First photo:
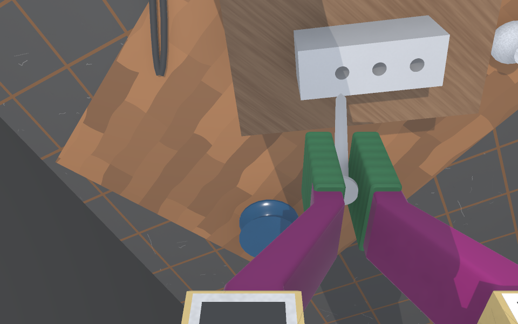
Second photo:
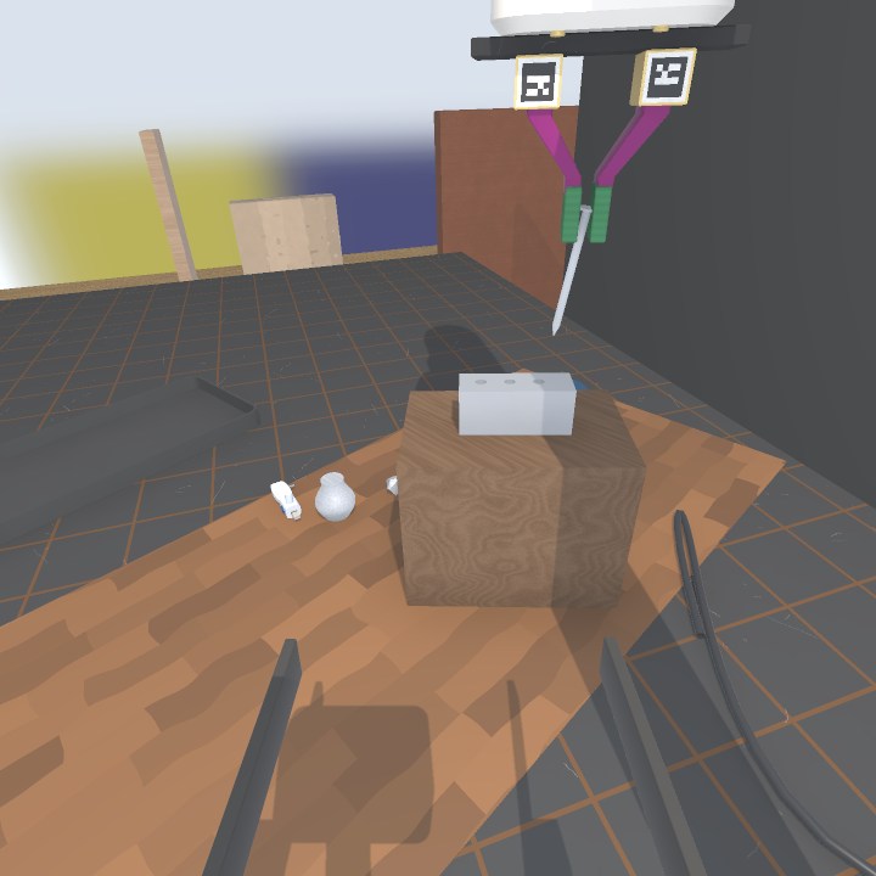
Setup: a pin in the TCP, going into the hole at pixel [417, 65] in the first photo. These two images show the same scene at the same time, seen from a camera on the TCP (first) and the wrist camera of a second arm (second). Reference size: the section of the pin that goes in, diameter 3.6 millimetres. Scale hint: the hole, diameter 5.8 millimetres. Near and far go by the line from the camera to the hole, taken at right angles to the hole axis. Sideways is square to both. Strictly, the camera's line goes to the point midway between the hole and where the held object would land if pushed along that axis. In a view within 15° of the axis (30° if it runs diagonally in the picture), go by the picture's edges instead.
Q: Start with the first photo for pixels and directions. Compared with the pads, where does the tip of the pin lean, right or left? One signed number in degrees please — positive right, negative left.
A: 9

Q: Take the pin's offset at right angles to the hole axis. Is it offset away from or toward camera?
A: Toward

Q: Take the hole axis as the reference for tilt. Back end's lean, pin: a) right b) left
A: b

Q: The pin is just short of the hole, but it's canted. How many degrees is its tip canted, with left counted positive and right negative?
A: -6°

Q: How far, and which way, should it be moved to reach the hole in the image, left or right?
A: 28.6 mm right

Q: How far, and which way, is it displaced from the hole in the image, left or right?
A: 28.6 mm left

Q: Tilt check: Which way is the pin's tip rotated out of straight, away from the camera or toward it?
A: The tip is rotated 8° away from the camera.

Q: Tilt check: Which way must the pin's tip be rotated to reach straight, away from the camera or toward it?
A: The tip must be rotated 8° toward the camera.

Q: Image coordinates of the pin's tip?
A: (340, 93)

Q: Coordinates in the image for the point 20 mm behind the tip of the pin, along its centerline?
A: (341, 118)

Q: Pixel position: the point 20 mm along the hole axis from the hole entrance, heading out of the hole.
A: (433, 86)

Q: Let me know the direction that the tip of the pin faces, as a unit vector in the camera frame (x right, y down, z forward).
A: [0.16, -0.52, 0.84]

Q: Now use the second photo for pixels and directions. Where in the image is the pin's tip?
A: (553, 335)

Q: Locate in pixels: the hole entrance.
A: (480, 381)

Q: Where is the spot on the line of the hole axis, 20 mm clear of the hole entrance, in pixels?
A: (481, 346)

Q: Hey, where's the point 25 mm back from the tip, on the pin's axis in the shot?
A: (566, 286)

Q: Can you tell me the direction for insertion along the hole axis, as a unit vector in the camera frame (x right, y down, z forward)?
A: [0.03, 0.85, 0.52]

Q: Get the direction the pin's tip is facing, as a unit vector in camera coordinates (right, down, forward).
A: [-0.12, 0.80, 0.59]

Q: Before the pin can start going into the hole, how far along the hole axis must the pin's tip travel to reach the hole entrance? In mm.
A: 26.9 mm

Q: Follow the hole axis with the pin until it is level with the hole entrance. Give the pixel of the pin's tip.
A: (549, 385)

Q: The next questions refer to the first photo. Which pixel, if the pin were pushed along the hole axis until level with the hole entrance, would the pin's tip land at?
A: (330, 64)
